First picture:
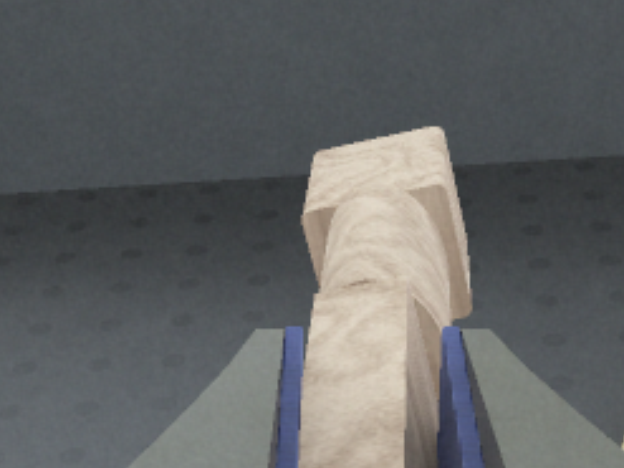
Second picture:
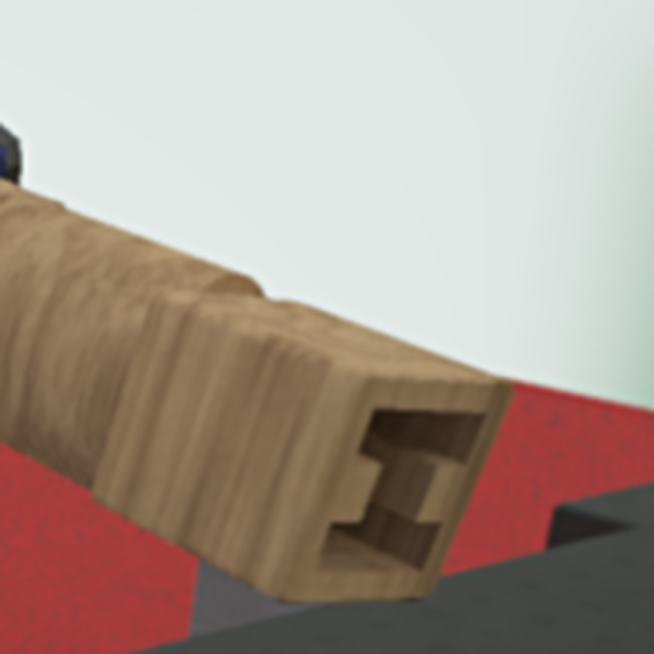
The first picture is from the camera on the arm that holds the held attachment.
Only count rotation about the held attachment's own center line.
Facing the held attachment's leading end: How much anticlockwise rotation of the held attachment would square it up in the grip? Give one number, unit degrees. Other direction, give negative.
14

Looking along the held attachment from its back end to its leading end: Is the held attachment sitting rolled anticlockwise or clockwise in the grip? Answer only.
anticlockwise

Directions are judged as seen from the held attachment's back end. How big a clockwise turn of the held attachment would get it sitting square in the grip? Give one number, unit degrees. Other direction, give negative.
14
